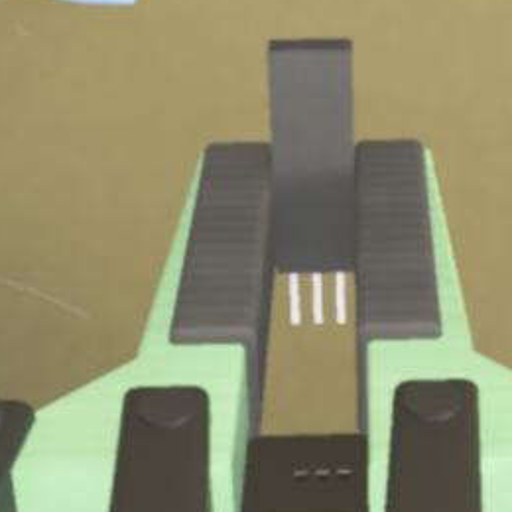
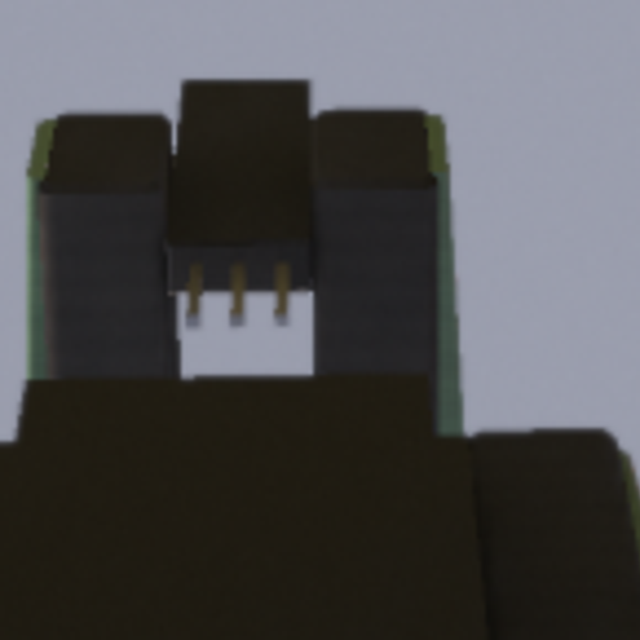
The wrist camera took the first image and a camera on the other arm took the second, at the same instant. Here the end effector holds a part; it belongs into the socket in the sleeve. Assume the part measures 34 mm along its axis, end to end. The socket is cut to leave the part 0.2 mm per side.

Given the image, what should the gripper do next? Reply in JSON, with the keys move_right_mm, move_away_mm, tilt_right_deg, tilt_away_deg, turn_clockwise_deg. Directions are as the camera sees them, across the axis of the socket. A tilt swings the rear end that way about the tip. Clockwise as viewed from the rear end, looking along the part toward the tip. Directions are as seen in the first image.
{"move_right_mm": -0.1, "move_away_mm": -0.2, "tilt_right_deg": 0, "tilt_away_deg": 0, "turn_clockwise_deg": 0}

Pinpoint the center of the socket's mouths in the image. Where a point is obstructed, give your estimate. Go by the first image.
[322, 476]

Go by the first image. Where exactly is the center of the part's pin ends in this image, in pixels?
[318, 321]

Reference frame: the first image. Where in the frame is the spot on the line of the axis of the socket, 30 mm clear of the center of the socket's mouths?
[315, 258]

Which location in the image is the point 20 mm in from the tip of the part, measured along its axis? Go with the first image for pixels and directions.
[313, 163]

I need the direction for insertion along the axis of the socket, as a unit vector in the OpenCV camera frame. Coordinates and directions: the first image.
[0.00, 0.92, 0.40]

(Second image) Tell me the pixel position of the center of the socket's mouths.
[231, 508]

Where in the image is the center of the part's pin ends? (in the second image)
[237, 321]

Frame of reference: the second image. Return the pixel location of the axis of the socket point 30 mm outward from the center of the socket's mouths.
[241, 263]

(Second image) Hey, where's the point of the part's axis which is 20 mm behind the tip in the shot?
[243, 183]

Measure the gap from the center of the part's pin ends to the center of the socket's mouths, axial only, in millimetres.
21.7

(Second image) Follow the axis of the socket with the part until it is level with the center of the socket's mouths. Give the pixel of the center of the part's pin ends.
[228, 505]

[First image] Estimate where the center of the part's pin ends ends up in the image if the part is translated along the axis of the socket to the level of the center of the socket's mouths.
[322, 475]
